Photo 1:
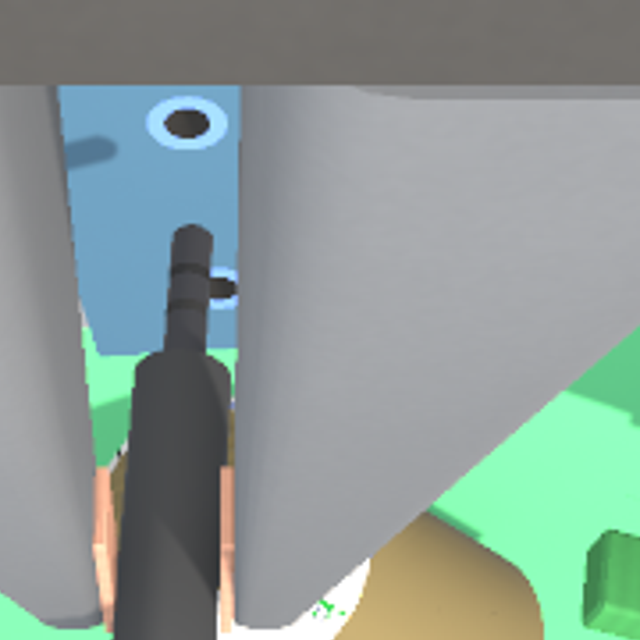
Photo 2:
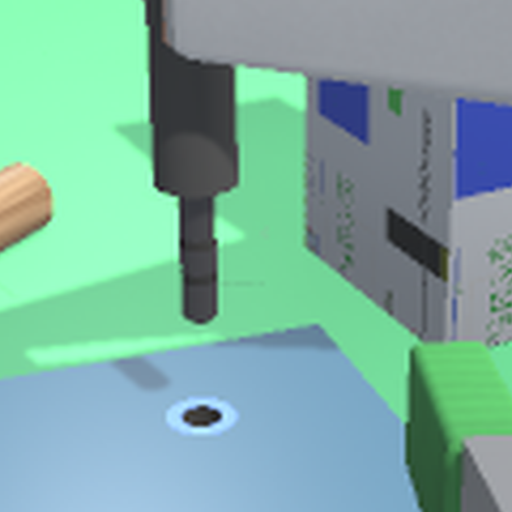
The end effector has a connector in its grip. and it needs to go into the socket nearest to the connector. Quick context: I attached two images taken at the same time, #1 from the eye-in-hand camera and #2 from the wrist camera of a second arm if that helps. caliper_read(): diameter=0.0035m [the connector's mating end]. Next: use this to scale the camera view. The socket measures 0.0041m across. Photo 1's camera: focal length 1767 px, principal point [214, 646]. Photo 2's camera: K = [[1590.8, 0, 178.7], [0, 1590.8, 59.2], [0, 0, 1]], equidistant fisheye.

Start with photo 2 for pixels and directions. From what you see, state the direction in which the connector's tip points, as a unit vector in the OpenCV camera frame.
[0.04, 0.96, 0.27]
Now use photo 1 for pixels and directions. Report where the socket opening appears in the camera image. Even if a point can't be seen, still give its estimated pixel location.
[187, 123]
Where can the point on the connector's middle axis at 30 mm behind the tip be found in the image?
[170, 552]
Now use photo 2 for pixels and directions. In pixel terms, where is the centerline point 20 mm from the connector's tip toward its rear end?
[193, 121]
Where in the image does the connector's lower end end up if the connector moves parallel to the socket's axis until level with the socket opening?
[202, 419]
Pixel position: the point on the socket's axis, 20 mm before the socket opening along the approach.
[197, 236]
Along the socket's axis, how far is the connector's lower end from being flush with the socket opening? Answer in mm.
11.5 mm
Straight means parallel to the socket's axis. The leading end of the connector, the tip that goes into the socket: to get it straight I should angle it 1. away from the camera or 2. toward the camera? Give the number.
1
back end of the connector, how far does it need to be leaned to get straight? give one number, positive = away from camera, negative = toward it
-3°
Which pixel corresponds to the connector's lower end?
[200, 318]
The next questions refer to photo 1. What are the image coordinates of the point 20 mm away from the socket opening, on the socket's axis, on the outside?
[185, 318]
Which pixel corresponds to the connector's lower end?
[193, 233]
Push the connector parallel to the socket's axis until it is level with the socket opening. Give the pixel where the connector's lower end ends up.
[193, 123]
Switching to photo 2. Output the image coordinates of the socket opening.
[201, 416]
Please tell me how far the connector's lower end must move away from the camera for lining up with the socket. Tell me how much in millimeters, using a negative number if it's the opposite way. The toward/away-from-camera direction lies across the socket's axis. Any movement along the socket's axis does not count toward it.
0.5
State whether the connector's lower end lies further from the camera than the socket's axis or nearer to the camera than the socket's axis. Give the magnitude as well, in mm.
nearer, 0.5 mm
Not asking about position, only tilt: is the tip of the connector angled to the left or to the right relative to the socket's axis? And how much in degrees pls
right, 1 degree
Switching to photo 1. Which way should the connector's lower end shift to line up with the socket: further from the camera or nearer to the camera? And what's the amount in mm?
0.0 mm
